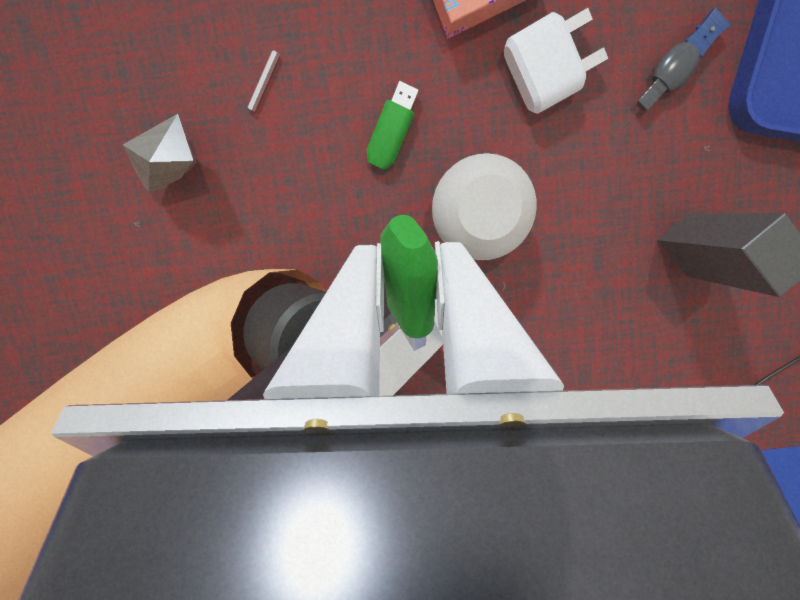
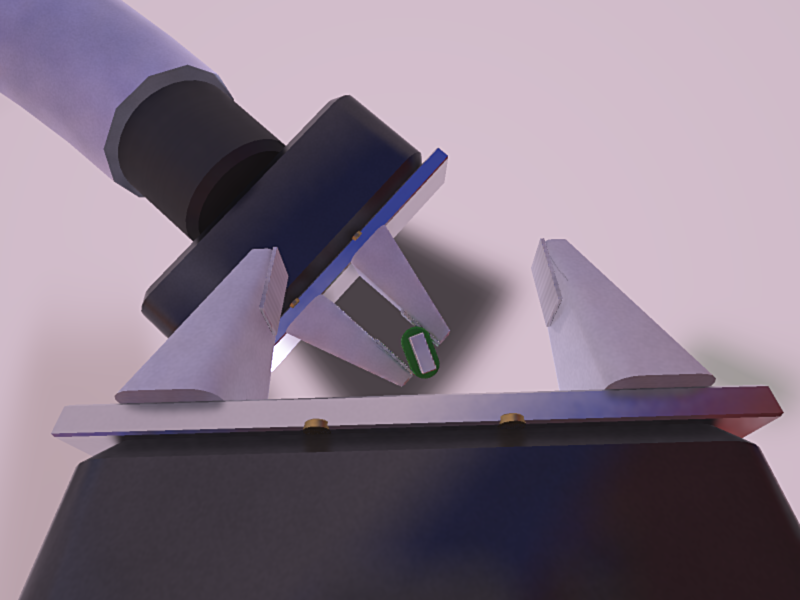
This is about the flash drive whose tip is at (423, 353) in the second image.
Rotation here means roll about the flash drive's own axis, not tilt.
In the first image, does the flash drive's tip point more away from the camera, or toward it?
away
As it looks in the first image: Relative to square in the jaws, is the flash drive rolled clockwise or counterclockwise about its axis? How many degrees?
counterclockwise, 27.9°
